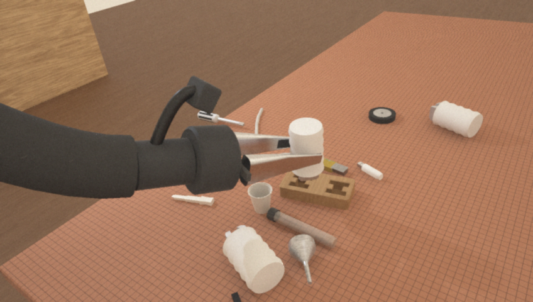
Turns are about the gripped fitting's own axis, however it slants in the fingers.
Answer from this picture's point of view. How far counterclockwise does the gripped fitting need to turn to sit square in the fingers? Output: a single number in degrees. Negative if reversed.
26
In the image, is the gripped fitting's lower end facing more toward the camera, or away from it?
away
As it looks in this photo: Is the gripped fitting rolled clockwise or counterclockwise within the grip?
clockwise
